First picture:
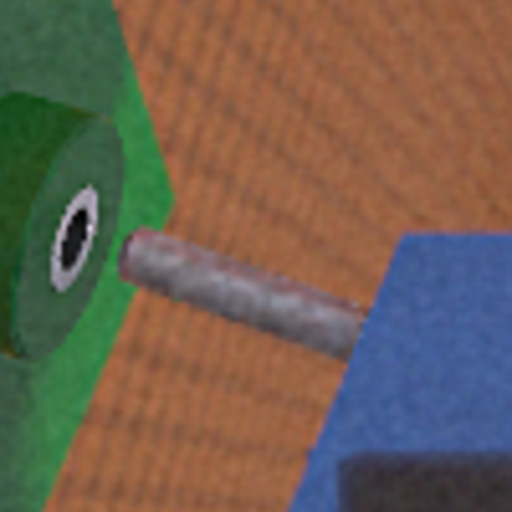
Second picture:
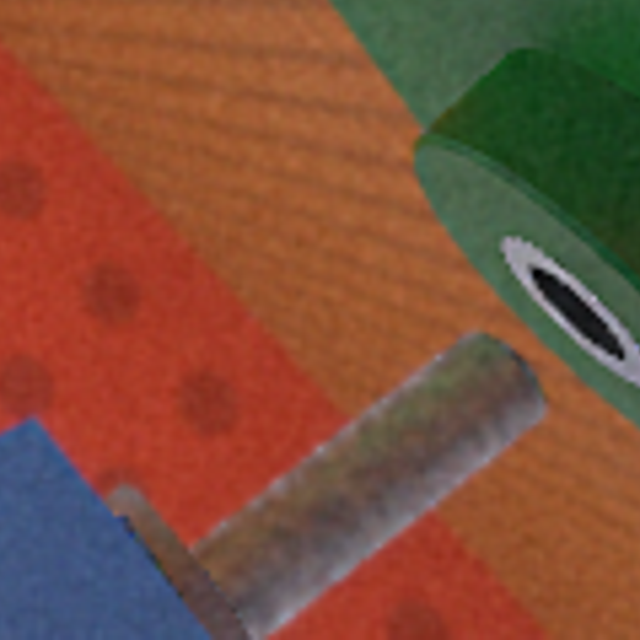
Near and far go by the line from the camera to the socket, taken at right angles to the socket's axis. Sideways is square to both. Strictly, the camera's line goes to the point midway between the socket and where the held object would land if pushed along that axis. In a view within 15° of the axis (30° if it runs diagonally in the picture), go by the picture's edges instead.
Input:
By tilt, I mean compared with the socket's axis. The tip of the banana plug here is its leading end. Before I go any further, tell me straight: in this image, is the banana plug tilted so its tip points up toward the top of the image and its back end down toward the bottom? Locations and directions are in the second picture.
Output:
No
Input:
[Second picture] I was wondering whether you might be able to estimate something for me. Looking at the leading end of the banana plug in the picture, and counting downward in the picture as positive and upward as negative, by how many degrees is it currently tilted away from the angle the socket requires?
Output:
+4°
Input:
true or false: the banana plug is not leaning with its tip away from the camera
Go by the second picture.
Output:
false
